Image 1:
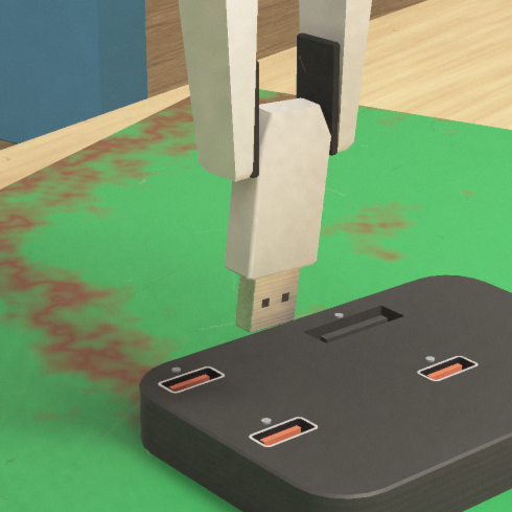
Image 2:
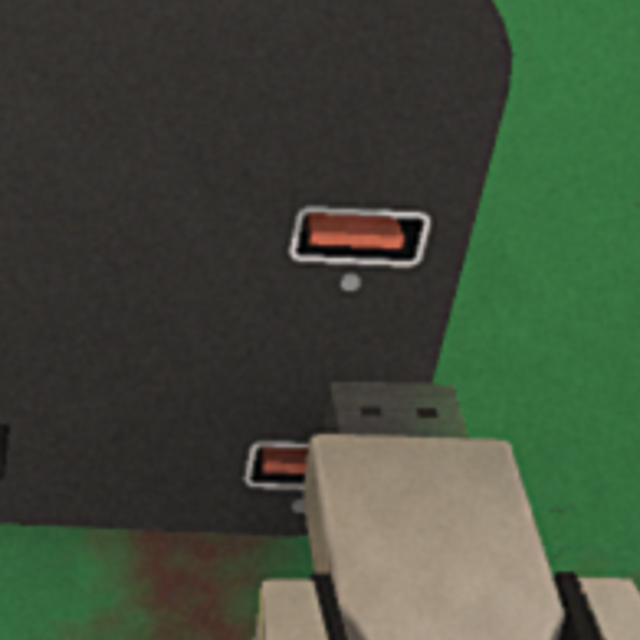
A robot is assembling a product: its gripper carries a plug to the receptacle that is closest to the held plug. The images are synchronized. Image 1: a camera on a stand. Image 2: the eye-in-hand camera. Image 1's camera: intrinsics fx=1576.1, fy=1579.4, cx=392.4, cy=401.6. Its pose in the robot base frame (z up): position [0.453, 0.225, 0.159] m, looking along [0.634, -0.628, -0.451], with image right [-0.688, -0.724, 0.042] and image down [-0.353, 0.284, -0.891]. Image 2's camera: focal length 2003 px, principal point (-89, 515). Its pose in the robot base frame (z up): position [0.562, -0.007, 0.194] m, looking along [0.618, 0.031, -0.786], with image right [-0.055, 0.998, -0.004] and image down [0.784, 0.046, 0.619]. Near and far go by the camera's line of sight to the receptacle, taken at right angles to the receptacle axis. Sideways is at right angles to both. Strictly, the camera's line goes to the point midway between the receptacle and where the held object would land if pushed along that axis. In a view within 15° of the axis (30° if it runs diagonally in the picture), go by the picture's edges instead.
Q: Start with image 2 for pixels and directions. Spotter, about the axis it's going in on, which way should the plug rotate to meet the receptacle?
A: Clockwise
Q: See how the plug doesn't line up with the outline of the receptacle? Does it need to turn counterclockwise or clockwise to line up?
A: clockwise
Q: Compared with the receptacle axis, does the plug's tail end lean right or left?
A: left
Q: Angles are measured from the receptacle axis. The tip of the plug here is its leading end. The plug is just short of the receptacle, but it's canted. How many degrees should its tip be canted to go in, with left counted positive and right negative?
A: +2°
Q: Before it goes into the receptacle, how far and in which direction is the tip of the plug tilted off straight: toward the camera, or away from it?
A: 5° away from the camera
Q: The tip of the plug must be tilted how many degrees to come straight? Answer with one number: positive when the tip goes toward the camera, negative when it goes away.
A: +5°
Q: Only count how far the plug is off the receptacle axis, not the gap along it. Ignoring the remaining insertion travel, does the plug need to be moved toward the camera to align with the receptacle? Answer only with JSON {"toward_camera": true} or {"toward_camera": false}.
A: {"toward_camera": true}
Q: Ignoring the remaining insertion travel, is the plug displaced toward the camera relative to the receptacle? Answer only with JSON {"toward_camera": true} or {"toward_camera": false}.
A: {"toward_camera": false}
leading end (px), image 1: (264, 322)
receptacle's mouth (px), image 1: (283, 431)
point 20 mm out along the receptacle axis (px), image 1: (284, 340)
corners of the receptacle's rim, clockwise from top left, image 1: (250, 436), (299, 417), (316, 427), (267, 446)
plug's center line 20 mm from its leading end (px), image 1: (274, 226)
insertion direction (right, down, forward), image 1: [-0.04, 0.89, 0.45]
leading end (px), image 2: (388, 401)
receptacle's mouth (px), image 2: (359, 236)
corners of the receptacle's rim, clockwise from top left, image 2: (303, 211), (425, 217), (415, 261), (294, 255)
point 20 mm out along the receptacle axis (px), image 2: (395, 341)
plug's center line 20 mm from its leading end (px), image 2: (416, 517)
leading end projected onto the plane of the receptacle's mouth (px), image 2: (351, 284)
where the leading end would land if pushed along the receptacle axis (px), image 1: (264, 421)
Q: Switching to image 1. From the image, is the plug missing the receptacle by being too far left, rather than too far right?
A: Yes
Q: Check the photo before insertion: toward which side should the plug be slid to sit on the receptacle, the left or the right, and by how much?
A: The right, 4 mm
